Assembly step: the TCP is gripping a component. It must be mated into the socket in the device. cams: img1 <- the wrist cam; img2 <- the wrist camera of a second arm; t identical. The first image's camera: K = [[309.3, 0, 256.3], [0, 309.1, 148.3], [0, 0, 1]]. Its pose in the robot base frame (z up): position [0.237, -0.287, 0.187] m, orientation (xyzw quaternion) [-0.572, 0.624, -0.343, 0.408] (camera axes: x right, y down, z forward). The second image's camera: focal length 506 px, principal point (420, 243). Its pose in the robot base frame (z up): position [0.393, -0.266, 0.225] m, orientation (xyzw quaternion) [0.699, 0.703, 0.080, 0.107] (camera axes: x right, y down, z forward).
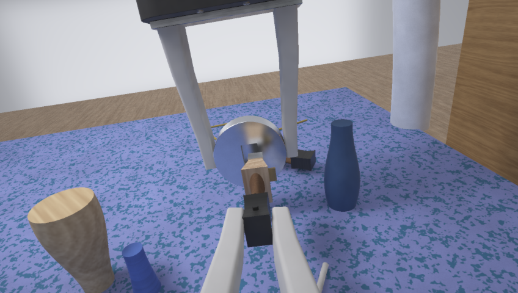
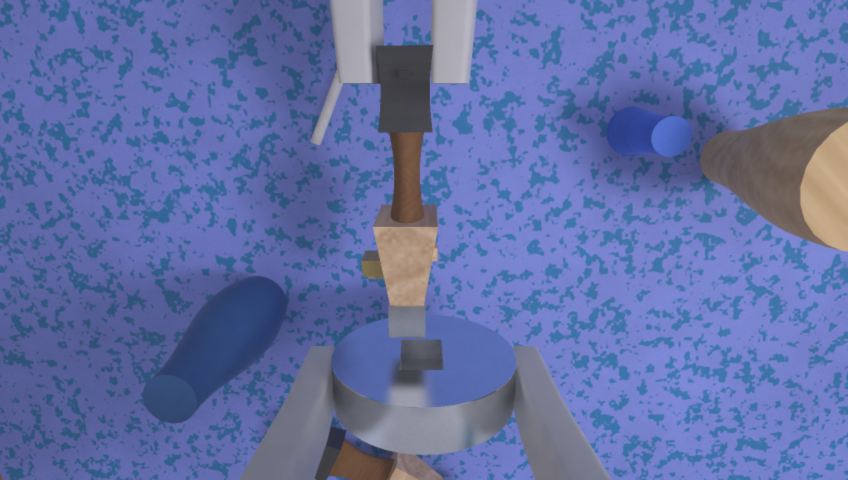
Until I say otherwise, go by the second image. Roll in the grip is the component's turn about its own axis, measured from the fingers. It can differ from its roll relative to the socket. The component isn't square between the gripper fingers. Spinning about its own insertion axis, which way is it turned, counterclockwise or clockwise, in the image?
counterclockwise
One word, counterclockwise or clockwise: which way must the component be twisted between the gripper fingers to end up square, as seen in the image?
clockwise
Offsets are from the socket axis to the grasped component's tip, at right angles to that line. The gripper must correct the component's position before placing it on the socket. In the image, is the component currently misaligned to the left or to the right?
To the left
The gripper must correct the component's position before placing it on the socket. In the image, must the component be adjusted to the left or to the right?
To the right
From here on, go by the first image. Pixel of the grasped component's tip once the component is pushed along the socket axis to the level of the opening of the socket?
(256, 157)
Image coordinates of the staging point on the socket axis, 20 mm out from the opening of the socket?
(250, 166)
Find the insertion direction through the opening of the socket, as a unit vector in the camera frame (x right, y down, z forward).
[-0.01, -0.41, 0.91]
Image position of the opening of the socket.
(250, 155)
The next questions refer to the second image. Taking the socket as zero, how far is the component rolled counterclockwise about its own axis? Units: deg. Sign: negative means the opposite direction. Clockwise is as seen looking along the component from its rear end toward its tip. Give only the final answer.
-1
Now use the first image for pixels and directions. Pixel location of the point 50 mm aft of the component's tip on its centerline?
(257, 194)
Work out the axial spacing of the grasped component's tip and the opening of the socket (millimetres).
9.3 mm
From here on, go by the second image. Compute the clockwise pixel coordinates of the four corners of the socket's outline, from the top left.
(401, 339), (441, 339), (443, 370), (399, 370)
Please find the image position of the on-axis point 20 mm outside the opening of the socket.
(421, 299)
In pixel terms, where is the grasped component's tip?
(408, 325)
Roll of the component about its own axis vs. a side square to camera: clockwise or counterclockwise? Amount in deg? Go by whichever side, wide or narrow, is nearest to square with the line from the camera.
clockwise, 2 degrees
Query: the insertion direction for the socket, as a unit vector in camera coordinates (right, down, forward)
[0.00, 0.96, 0.29]
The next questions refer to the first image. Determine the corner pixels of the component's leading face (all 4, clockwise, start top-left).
(248, 153), (261, 151), (264, 170), (251, 172)
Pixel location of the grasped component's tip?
(256, 162)
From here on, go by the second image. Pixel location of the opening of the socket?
(421, 353)
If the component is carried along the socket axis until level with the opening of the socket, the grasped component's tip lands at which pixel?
(408, 349)
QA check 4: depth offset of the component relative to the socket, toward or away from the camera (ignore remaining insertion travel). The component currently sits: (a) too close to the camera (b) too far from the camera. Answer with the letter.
b
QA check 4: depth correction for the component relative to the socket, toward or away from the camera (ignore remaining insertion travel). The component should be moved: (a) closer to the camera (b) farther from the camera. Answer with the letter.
a
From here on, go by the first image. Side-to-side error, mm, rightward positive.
4.9 mm
